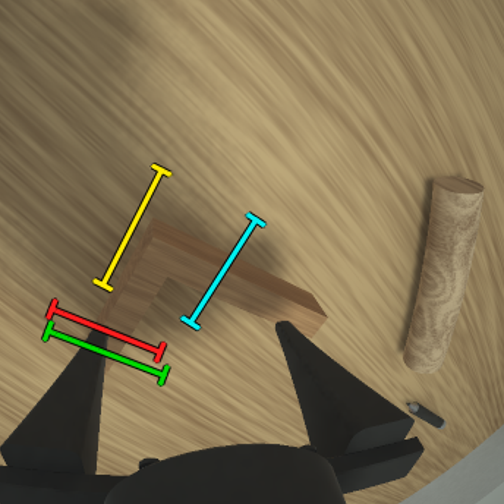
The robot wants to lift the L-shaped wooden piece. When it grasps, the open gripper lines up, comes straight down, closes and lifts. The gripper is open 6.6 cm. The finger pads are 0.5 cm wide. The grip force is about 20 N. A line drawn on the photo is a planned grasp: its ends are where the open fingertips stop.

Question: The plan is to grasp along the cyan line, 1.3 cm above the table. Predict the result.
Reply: It's held firmly, and lifts cleanly.
